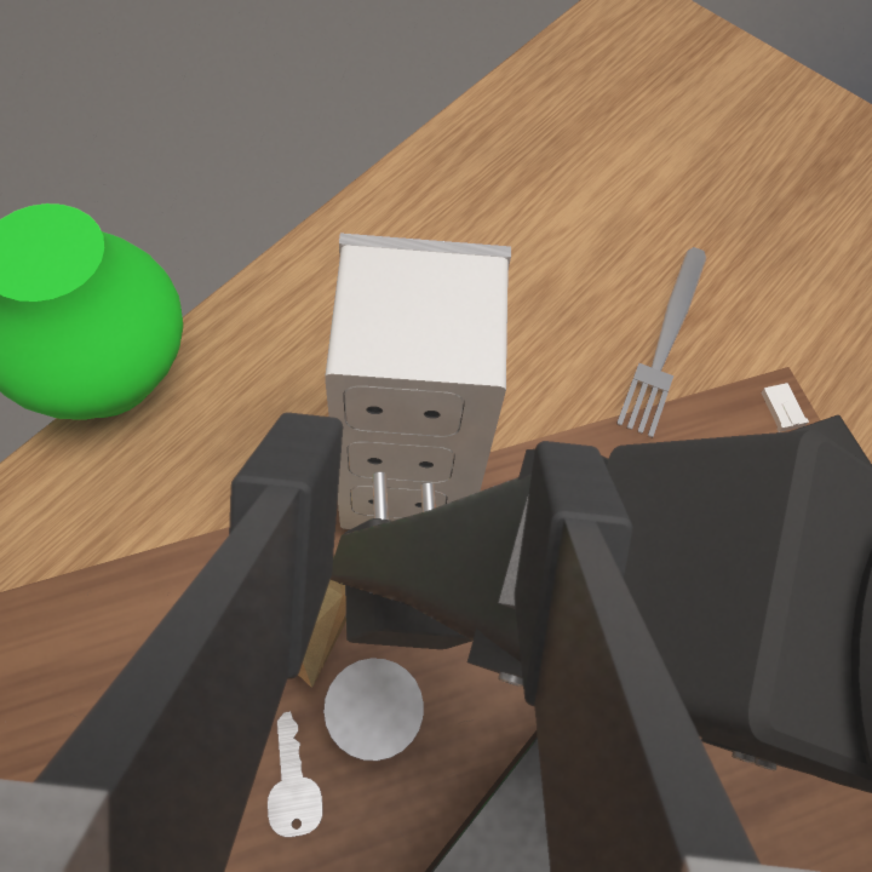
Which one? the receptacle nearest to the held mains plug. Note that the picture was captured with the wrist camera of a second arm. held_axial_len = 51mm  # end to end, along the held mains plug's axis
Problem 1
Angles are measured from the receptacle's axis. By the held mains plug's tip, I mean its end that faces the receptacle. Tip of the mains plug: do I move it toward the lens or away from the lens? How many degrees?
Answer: Away from the lens, 3°

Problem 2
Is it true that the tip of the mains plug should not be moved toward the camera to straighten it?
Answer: Yes

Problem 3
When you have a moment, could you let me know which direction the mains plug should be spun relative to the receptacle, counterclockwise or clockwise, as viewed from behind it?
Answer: Counterclockwise

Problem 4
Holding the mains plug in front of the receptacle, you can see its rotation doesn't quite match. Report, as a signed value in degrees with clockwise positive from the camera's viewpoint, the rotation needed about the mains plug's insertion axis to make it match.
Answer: -35 degrees

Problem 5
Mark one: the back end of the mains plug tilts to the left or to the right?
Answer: right

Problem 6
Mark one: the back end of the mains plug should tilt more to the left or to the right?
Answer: left

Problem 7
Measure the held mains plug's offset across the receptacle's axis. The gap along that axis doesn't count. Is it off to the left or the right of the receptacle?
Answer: right
